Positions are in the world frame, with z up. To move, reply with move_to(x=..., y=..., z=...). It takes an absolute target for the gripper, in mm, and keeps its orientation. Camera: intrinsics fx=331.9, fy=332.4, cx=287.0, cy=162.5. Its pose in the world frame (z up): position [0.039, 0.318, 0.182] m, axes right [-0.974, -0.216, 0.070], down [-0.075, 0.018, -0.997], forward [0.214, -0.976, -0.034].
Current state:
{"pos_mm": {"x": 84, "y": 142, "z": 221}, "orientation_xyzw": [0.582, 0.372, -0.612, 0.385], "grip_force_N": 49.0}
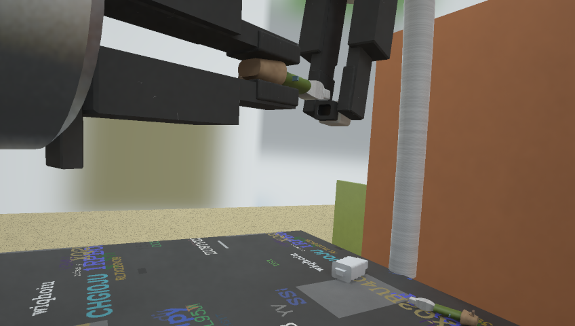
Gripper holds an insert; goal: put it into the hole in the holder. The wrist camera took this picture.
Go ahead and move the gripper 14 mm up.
move_to(x=84, y=142, z=235)
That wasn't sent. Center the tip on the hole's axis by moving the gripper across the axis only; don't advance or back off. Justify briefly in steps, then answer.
Now at {"x": 84, "y": 142, "z": 221}
Move by {"x": 3, "y": -1, "z": -9}
x: 84 + 3 = 87
y: 142 - 1 = 141
z: 221 - 9 = 212
=> move_to(x=87, y=141, z=212)
